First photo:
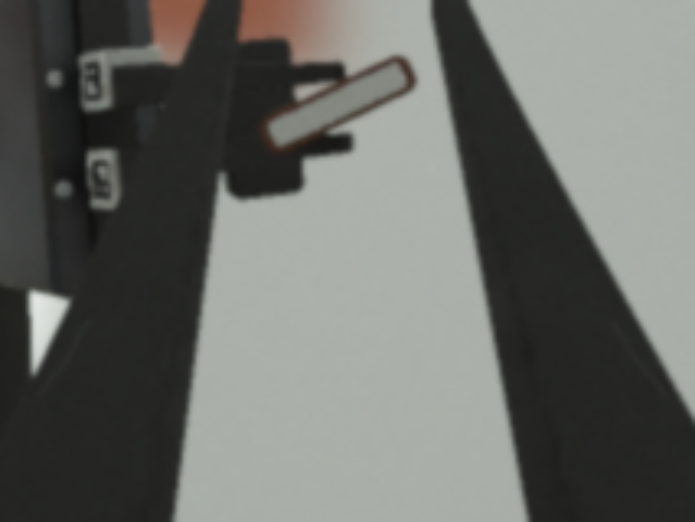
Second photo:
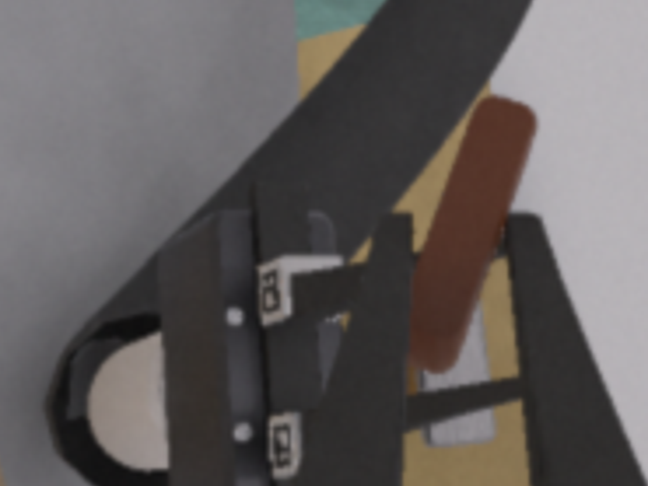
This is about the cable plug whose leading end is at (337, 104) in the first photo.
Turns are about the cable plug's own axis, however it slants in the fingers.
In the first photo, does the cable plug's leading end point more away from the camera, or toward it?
Toward
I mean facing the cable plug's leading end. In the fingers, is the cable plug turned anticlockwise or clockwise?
Anticlockwise
